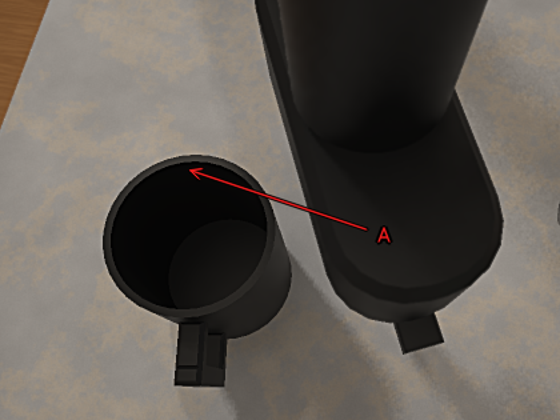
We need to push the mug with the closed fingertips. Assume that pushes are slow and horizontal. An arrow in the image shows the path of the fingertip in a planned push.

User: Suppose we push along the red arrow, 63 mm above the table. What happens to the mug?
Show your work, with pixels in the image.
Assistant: The push goes from (366, 229) to (190, 170).
In the image, it goes mostly left.
The center of mass is at (214, 271). Projected to the push's height, it's at (198, 255).
The push's line passes above the center of mass.
Pushing left, above the center of mass, turns it counterclockwise.
Answer: It slides, and turns counterclockwise by about 35° (seen from above).
